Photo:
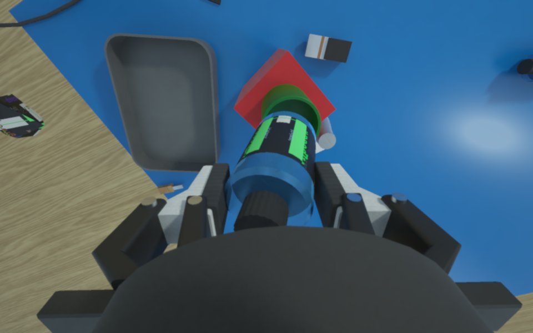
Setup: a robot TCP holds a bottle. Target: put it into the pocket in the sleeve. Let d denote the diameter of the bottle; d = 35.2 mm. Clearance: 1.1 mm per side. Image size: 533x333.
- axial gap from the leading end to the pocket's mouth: 0.0256 m
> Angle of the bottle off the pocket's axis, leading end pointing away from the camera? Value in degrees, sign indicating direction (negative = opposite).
-1
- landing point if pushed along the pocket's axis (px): (282, 124)
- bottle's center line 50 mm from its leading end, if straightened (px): (297, 186)
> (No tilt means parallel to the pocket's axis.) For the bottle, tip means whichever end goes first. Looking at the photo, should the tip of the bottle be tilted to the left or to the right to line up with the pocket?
To the left.
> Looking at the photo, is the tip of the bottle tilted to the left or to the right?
To the right.
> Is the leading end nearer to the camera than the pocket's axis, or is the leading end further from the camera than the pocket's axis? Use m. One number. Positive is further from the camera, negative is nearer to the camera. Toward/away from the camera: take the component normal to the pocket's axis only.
-0.0033
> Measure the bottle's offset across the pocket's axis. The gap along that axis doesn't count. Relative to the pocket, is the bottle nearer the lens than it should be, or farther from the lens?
Nearer
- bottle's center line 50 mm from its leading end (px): (269, 194)
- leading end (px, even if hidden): (285, 138)
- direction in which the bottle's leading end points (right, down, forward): [0.20, -0.55, 0.81]
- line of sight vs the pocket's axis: 20°
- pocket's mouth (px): (291, 126)
